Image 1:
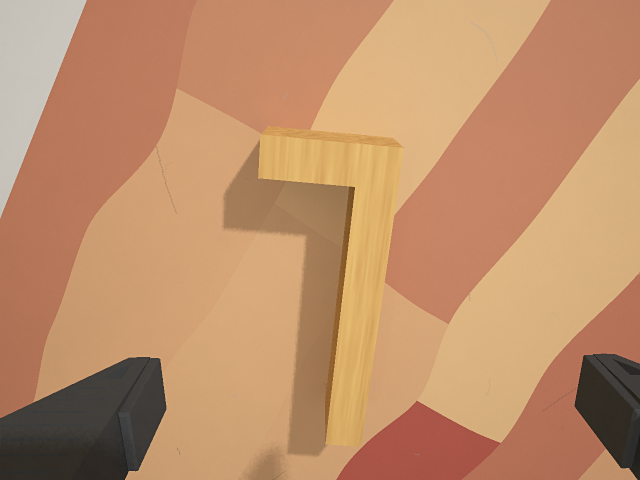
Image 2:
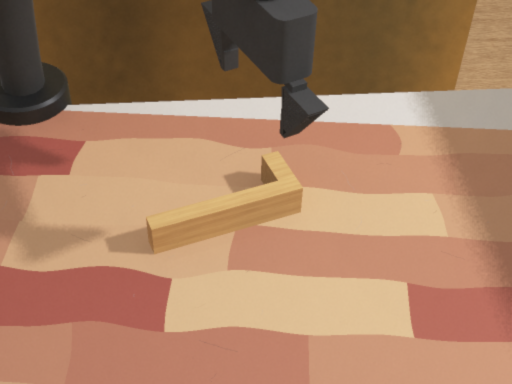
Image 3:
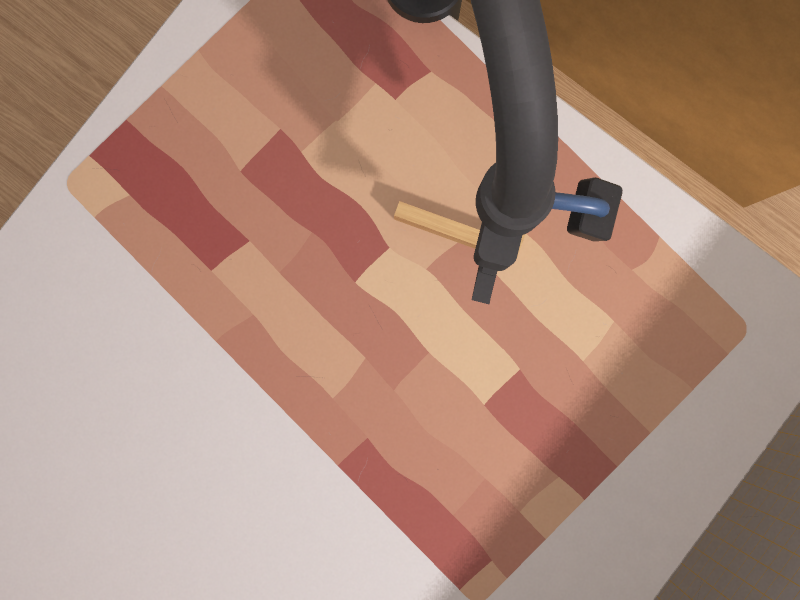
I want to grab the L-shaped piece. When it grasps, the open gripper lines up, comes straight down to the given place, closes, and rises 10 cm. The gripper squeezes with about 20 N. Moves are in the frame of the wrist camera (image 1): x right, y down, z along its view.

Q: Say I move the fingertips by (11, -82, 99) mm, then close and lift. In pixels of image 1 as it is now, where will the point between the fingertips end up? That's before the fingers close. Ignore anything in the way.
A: (372, 115)

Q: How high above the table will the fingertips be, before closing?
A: 5 mm

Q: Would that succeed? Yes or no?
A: No

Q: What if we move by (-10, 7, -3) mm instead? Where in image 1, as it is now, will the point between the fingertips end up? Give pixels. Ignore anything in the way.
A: (324, 418)

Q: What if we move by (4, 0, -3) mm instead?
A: (388, 385)
